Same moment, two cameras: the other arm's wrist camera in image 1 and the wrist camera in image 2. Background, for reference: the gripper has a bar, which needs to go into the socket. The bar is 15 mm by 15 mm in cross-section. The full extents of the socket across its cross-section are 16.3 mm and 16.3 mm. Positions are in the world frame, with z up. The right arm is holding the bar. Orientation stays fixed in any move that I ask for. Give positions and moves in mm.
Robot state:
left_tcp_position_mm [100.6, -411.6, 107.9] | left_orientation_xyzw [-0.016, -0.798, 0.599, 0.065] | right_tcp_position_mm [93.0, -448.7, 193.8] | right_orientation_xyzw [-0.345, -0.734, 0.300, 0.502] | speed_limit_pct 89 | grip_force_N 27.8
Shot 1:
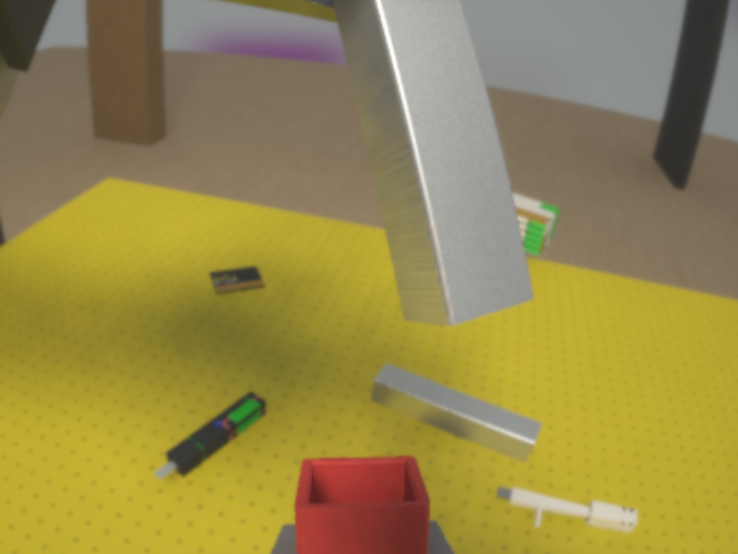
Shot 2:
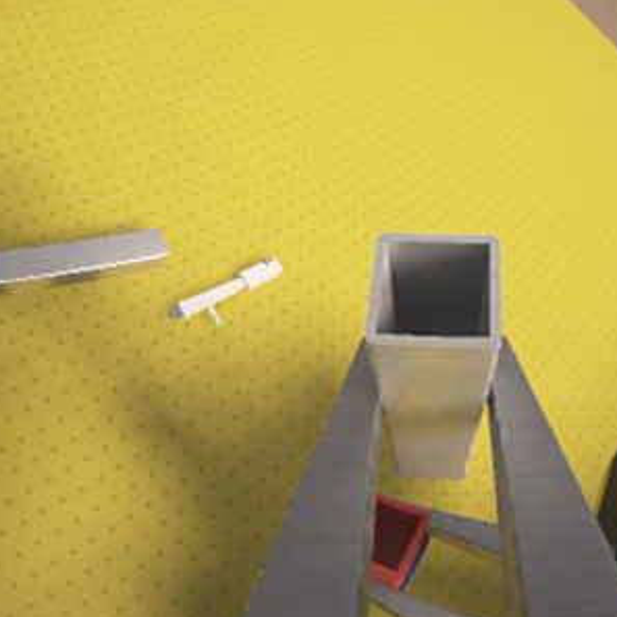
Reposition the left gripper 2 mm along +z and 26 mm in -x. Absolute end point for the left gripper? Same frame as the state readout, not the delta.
[74.6, -411.6, 109.9]
